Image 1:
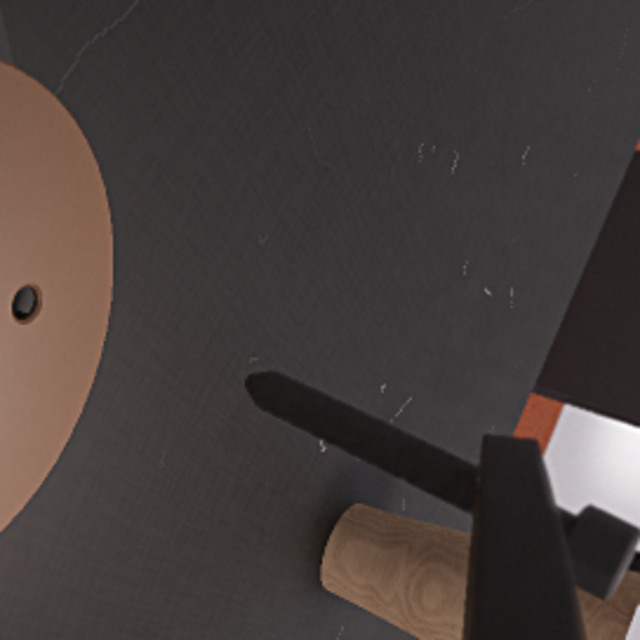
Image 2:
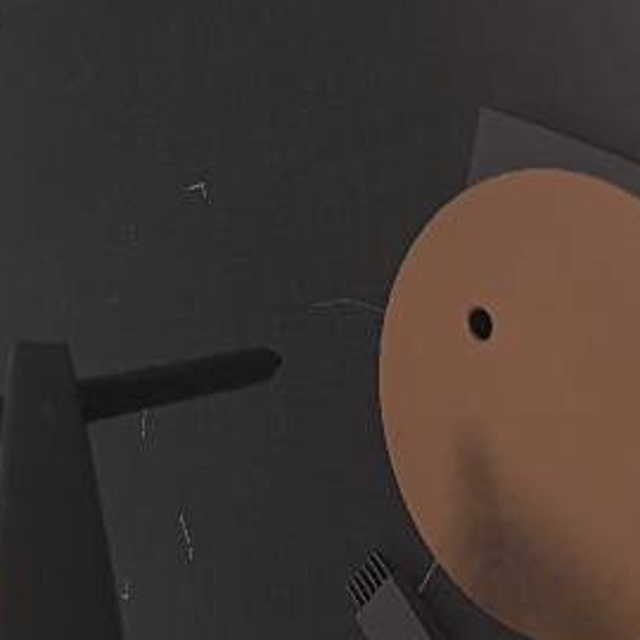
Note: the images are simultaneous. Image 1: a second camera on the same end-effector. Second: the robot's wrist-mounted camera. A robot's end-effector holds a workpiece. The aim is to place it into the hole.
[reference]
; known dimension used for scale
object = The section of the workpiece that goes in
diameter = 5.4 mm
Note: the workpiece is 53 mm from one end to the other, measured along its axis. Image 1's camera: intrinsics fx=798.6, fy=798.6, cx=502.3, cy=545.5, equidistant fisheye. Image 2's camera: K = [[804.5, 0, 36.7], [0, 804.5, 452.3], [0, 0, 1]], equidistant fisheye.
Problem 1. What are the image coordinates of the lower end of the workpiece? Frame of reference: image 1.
(249, 380)
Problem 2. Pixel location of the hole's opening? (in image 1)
(27, 303)
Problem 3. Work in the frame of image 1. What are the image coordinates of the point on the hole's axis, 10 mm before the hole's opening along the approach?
(67, 316)
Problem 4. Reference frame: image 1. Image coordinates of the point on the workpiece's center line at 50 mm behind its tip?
(603, 554)
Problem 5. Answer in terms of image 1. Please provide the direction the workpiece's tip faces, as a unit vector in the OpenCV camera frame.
[-0.88, -0.44, 0.19]
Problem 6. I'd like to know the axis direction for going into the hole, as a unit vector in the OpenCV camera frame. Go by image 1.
[-0.92, -0.34, 0.18]
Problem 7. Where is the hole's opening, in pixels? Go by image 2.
(478, 325)
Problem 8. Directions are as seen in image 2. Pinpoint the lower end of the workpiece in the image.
(277, 360)
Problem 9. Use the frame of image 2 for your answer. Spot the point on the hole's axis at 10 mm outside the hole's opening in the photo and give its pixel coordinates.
(441, 331)
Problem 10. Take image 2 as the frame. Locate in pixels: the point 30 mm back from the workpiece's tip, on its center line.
(90, 399)
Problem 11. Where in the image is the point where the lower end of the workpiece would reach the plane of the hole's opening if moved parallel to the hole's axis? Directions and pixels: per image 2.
(481, 322)
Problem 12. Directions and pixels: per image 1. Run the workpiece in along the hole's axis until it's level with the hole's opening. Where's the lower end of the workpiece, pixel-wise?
(26, 309)
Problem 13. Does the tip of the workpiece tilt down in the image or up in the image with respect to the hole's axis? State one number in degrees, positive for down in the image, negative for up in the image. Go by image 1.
-6
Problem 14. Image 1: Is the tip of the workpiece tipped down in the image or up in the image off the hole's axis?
up
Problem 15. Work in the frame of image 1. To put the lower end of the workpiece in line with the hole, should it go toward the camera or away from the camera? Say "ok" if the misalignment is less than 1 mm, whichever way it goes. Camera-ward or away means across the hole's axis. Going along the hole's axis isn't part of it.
ok
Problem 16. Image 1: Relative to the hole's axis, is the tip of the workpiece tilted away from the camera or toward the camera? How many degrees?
away, 1°
